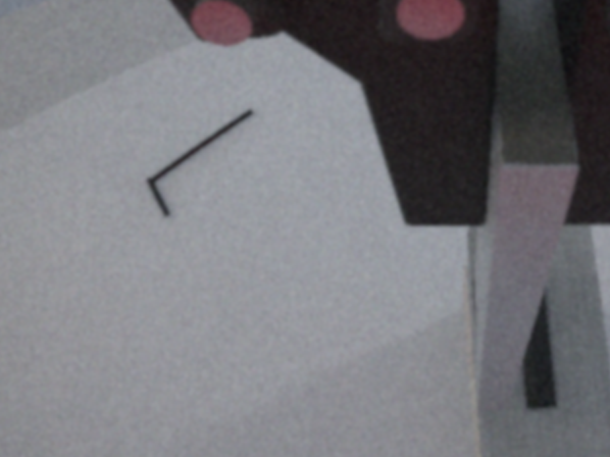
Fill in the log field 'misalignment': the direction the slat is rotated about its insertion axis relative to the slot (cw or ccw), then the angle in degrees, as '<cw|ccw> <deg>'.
cw 4
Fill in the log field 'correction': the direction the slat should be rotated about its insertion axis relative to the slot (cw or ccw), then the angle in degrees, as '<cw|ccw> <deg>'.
ccw 4
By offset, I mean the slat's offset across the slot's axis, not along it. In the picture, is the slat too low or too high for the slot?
It's too low in the picture.
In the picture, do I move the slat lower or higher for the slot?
Move it higher in the picture.
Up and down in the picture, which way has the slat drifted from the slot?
Down
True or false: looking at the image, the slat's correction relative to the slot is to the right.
True
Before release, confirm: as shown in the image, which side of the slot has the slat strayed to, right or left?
Left
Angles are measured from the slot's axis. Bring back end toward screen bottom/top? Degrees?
Toward screen bottom, 10°
